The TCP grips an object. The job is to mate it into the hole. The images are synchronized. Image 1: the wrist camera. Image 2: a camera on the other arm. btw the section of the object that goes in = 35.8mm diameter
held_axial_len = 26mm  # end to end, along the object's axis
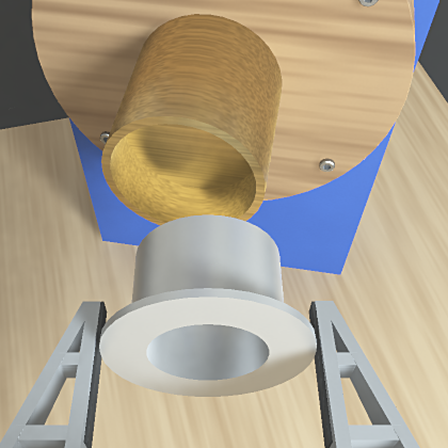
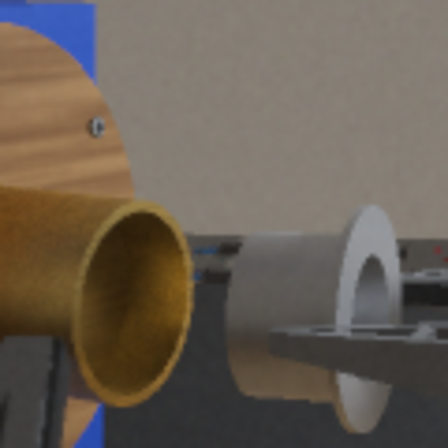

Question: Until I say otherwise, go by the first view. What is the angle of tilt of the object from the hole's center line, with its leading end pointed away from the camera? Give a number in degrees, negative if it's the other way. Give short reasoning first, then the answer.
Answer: Leading end at (207, 262)
20 mm back along its center line: (207, 332)
If it were straight, that would be at (192, 332)
The difference has a component of 2.5 px closer to the camera
At about 1.95 px/mm, that's 2.5 / 1.95 = 1.3 mm
Its back end leans asin(1.3 / 20) = 4° that way, so its leading end points farther from the camera
=> +4
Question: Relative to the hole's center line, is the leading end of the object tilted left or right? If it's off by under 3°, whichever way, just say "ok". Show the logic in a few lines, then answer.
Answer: Leading end at (207, 262)
20 mm back along its center line: (207, 332)
If it were straight, that would be at (192, 332)
The difference has a component of 14.5 px right
At about 4.32 px/mm, that's 14.5 / 4.32 = 3.4 mm
Its back end leans asin(3.4 / 20) = 10° that way, so its leading end points left
=> left
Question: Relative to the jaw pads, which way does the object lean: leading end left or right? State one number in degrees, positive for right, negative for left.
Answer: 0
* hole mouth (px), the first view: (182, 181)
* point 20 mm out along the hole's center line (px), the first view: (167, 240)
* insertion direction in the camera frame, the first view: [0.18, -0.84, 0.51]
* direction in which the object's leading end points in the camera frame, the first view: [0.00, -0.83, 0.55]
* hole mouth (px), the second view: (136, 303)
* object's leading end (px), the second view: (256, 313)
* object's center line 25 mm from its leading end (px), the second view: (367, 319)
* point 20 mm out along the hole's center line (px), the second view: (214, 314)
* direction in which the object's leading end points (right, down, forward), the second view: [-0.95, -0.05, 0.29]
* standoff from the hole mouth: 23.7 mm
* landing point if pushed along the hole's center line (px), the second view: (165, 301)
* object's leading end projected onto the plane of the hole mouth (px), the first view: (222, 190)
